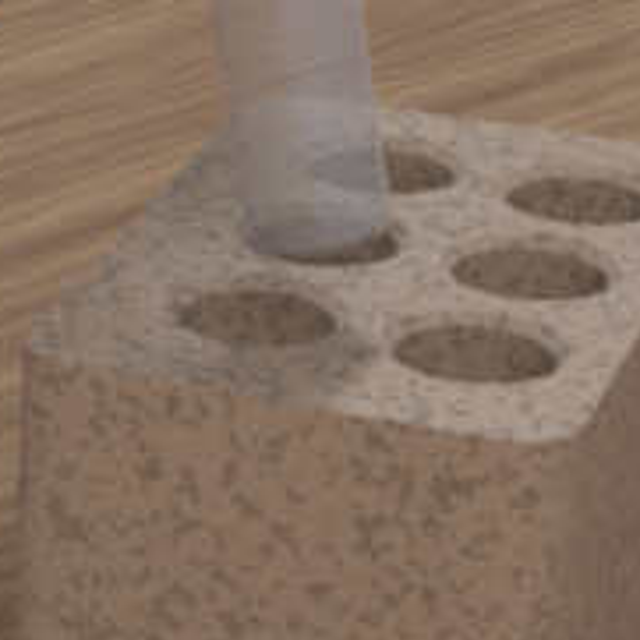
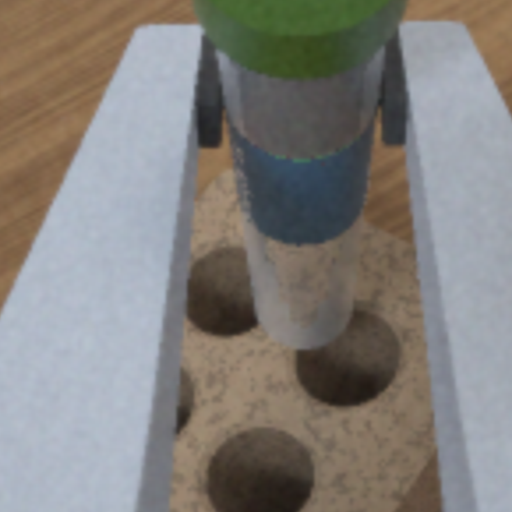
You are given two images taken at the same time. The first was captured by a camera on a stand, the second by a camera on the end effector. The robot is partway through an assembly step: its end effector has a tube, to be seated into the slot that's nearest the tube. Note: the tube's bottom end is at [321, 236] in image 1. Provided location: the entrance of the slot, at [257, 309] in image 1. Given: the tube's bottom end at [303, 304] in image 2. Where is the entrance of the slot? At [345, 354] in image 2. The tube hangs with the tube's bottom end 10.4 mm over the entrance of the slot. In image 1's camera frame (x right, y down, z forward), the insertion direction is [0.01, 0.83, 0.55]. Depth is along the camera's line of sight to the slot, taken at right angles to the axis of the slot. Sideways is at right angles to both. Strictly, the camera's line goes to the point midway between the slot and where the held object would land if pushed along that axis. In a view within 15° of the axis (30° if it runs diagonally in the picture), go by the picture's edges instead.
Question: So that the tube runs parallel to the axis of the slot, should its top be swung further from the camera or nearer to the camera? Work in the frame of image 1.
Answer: Nearer
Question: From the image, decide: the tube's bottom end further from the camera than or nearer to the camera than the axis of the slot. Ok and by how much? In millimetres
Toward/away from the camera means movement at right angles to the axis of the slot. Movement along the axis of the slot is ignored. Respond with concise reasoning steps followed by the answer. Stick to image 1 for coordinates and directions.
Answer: Image 1: bottom at [321, 236], slot at [257, 309]
Image 2: bottom at [303, 304], slot at [345, 354]
Let g be the gap along the axis, d the offset away from image 1's camera, and s the offset to the right in image 1
s ≈ 6.3 mm
In image 1 it looks 8.3 mm out along the axis: 0.92 g + 0.39 d = 8.3
In image 2 it looks 10.3 mm out along the axis: 0.4 g - 0.67 d + 0.62 s = 10.3
Solving: g = 10.4 mm, d = -3.3 mm
Answer: Nearer, 3.3 mm
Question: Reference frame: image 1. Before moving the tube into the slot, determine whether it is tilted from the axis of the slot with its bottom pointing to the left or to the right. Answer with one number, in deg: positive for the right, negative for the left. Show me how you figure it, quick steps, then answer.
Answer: Bottom at [321, 236]
20 mm back along its center line: [293, 57]
If it were straight, that would be at [338, 58]
The difference has a component of 44.6 px to the left
At about 9.45 px/mm, that's 44.6 / 9.45 = 4.7 mm
Its top leans asin(4.7 / 20) = 14° that way, so its bottom points to the right
Answer: +14
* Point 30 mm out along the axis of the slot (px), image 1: [279, 48]
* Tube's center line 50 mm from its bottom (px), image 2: [302, 194]
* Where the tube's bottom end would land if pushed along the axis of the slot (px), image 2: [316, 328]
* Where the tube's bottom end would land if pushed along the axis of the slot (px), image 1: [313, 324]
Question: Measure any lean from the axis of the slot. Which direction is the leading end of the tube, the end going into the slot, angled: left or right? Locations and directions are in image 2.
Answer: left
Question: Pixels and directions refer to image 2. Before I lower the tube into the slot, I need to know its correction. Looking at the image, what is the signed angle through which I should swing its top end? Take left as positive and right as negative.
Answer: 7°
